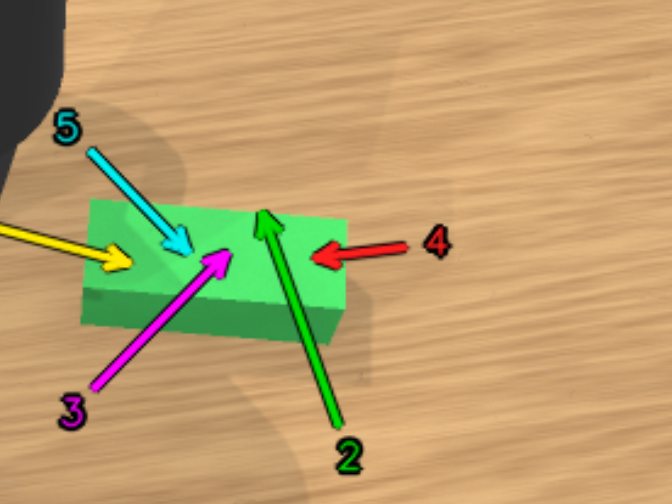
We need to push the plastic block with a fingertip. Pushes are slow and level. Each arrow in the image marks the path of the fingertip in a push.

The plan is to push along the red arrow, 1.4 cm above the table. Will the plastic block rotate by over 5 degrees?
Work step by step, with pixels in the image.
The push goes from (404, 247) to (317, 257).
In the image, it goes mostly left.
The center of mass is at (211, 272).
The push's line passes through the center of mass.
Pushing left, through the center of mass, slides it with almost no turn.
Answer: No.
